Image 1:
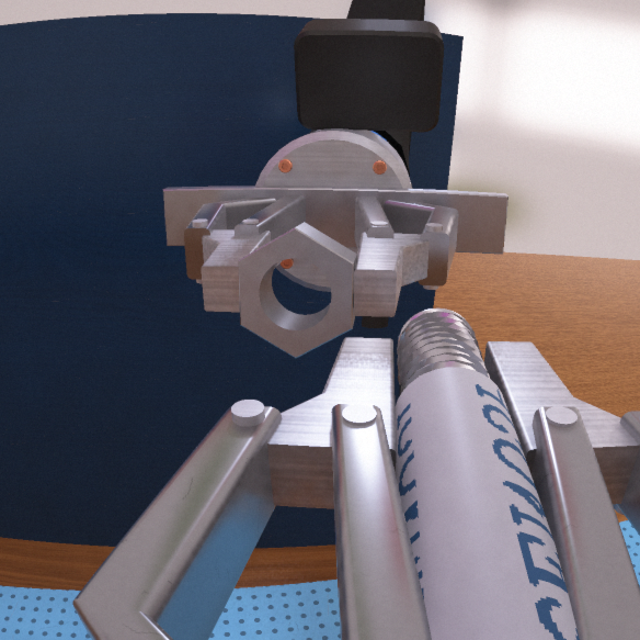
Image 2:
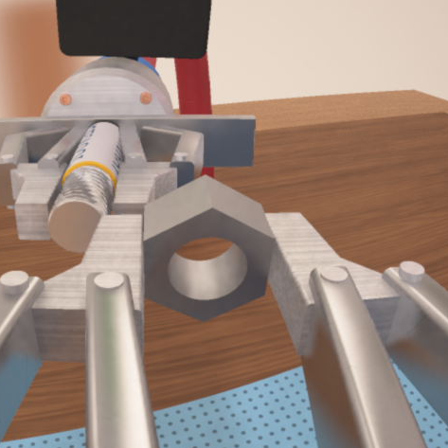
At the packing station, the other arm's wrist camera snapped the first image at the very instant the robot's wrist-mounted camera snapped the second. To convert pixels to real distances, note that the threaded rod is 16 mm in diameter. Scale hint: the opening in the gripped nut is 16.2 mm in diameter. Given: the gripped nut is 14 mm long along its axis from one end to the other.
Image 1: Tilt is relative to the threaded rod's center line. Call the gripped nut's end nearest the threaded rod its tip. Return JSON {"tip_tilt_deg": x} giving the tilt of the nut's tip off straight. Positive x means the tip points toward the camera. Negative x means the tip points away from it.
{"tip_tilt_deg": 7.3}
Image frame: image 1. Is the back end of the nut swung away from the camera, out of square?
Yes
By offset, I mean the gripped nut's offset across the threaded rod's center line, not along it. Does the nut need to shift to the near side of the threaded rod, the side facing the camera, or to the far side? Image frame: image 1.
far
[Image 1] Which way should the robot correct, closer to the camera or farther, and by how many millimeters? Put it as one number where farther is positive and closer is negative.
+2.1 mm
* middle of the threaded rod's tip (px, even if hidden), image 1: (436, 342)
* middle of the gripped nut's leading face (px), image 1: (294, 295)
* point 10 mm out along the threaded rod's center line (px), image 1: (432, 323)
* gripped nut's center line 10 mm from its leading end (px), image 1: (301, 285)
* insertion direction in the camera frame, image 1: [0.01, 0.37, -0.93]
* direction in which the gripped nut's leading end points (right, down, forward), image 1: [0.01, 0.25, -0.97]
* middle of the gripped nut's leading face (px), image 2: (201, 232)
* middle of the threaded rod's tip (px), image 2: (77, 227)
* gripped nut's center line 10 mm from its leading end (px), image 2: (206, 259)
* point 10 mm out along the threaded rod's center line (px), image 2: (71, 246)
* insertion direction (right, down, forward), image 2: [-0.01, -0.36, 0.93]
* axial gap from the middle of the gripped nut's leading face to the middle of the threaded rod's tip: 12.4 mm
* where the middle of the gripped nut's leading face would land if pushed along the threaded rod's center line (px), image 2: (196, 209)
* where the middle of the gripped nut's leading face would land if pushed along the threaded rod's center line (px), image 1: (285, 316)
